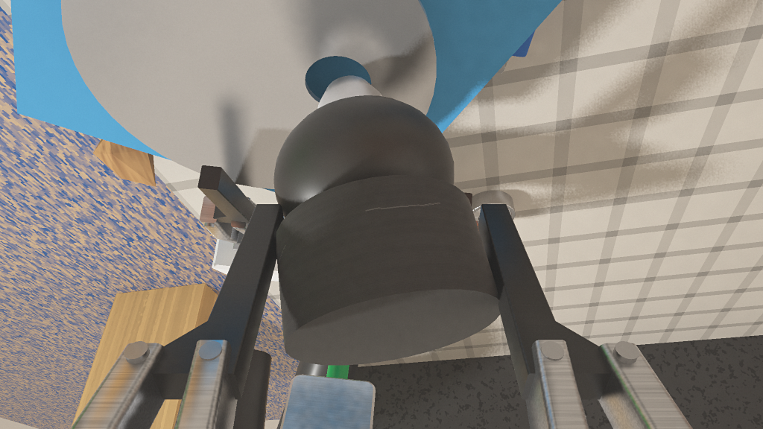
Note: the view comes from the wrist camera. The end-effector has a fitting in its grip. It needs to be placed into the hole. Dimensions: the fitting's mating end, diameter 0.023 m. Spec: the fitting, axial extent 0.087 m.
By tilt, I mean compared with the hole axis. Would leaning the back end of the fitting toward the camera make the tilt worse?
No
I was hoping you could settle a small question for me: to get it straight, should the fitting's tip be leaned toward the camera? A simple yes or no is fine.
No
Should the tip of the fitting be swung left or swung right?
It should be swung right.
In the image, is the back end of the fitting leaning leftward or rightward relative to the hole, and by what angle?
Rightward, 11°
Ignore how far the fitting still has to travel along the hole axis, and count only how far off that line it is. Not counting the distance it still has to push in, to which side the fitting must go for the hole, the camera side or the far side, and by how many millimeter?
To the camera side, 1.4 mm.
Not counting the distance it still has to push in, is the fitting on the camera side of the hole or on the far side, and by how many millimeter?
On the far side, 1.4 mm.
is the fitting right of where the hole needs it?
yes
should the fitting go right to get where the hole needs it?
no
